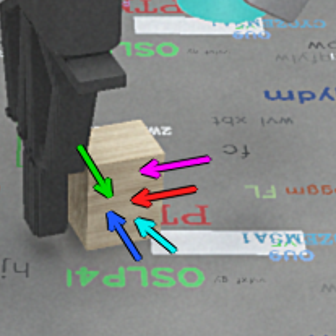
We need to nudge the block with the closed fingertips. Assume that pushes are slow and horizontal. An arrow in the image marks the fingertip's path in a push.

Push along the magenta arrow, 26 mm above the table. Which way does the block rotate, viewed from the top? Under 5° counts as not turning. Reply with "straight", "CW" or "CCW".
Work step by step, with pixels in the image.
The push goes from (207, 159) to (143, 171).
In the image, it goes mostly left.
The center of mass is at (113, 185). Projected to the push's height, it's at (114, 175).
The push's line passes through the center of mass.
Pushing left, through the center of mass, slides it with almost no turn.
Answer: straight
